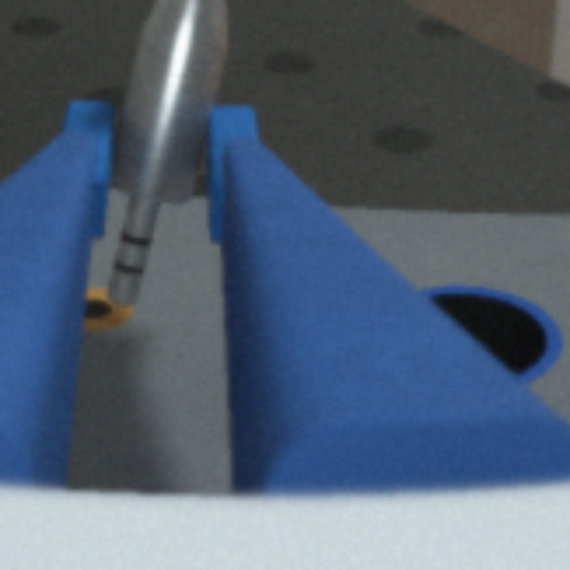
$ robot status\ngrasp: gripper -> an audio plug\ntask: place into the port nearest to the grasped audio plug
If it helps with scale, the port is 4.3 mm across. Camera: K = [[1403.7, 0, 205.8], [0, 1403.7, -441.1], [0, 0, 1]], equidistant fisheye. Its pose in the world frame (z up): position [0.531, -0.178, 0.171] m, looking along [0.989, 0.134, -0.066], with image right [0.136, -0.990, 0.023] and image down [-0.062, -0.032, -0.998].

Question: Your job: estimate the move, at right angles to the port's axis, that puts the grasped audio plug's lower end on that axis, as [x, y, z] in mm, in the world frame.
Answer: [0.2, 3.2, 0.0]
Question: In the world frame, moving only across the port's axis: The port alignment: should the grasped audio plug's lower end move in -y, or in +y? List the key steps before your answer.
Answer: Move right ≈ -3.1 mm, along [0.20, -0.98, 0.00]
Move away from the camera ≈ 0.8 mm, along [0.98, 0.20, 0.00]
y: -3.1 × -0.98 + 0.8 × 0.2 = 3.2 mm
Answer: +y
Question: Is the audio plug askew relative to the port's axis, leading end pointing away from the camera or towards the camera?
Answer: Towards
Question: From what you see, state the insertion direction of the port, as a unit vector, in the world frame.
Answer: [0.00, 0.00, -1.00]
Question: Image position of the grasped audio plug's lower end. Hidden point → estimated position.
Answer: (120, 303)
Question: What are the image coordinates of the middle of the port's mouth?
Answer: (93, 309)
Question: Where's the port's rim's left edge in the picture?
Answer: (74, 308)
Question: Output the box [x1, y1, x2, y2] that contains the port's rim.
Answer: [74, 299, 111, 319]
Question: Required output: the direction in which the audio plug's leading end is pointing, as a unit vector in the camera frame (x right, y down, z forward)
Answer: [-0.23, 0.95, -0.22]
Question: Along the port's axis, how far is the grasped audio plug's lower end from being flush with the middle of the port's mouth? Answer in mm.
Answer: 1.4 mm
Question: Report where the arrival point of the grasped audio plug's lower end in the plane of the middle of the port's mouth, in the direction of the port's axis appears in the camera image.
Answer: (120, 313)
